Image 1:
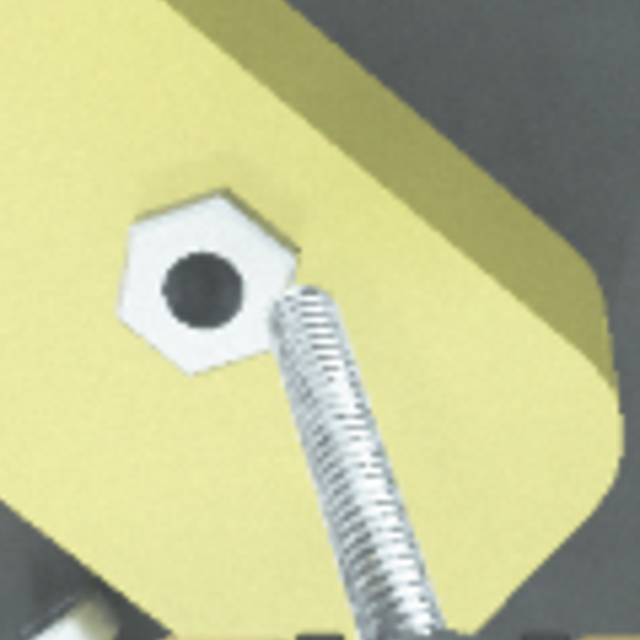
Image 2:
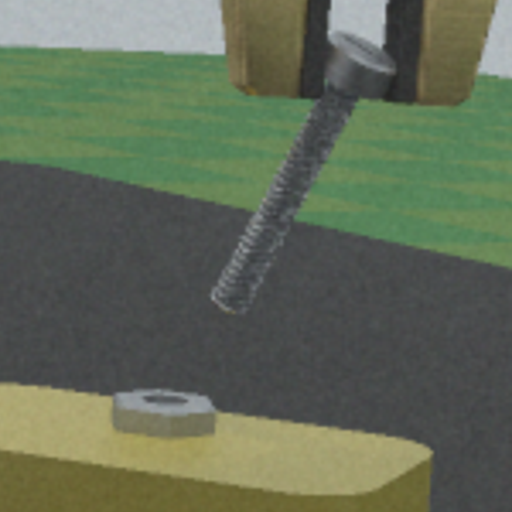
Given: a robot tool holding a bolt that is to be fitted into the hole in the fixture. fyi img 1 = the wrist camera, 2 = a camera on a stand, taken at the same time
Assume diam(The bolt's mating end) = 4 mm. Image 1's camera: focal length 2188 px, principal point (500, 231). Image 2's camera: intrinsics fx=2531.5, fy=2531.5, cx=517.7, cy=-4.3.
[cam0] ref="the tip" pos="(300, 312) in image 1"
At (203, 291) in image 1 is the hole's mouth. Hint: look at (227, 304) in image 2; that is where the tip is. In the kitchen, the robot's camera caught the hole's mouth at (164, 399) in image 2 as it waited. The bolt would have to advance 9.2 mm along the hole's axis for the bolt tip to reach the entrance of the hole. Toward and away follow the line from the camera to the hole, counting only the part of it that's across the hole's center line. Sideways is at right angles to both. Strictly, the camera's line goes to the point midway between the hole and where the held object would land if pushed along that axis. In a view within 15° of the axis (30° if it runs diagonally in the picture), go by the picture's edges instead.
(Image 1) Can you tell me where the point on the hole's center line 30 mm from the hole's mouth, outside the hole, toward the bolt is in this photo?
(115, 502)
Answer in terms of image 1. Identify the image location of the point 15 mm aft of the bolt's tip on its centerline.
(362, 507)
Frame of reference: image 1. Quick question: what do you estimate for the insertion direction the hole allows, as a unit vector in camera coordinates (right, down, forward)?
[0.00, -0.28, 0.96]
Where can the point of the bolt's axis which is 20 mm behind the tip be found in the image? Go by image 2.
(317, 137)
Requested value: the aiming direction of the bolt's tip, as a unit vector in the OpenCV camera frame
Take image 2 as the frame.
[-0.47, 0.86, 0.21]
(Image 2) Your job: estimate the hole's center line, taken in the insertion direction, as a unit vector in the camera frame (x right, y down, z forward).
[-0.09, 1.00, 0.02]
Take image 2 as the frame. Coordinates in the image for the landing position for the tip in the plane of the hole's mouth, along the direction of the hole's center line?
(219, 395)
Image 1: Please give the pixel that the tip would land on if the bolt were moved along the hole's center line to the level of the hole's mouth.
(314, 260)
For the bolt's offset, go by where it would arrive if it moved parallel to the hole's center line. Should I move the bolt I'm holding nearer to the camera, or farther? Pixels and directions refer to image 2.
I should move it nearer.
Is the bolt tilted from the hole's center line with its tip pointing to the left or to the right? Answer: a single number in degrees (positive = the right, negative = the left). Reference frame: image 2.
-21.8
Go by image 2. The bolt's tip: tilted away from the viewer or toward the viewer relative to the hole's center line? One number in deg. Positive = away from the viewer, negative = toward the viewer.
14.7
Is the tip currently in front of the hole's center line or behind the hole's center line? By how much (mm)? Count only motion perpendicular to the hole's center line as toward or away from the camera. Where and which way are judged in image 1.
4 mm in front
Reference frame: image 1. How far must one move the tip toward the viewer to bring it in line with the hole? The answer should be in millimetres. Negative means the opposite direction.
-4
